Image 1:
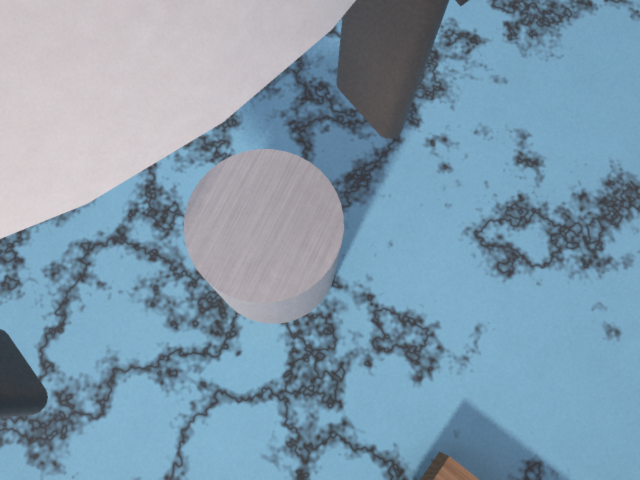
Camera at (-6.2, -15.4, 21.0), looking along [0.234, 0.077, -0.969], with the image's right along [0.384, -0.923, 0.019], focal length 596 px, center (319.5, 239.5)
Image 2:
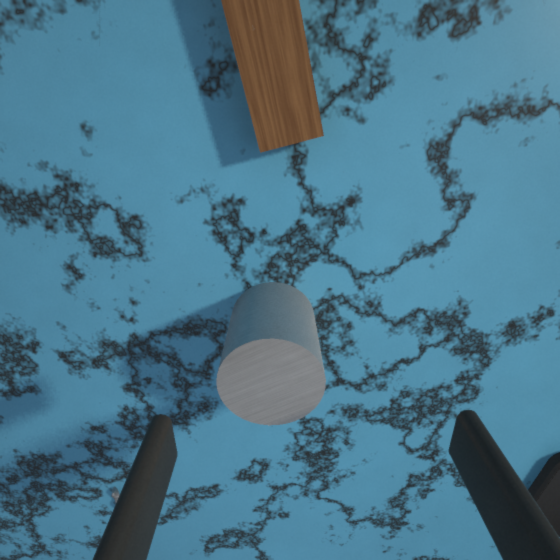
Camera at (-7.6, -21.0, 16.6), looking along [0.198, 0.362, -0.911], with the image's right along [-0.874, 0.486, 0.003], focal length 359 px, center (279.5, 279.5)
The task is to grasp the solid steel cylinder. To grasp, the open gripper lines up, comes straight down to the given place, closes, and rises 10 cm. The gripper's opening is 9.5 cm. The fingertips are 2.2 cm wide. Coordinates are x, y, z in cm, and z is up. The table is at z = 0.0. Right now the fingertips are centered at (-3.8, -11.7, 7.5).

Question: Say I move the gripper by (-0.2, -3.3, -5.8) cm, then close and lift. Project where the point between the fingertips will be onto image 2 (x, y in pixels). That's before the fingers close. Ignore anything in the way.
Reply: (273, 283)

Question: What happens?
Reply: It slips out as the fingers close.

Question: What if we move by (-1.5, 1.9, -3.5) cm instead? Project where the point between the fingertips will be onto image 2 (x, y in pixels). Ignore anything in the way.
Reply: (355, 384)

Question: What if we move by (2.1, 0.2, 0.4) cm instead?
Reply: (263, 467)
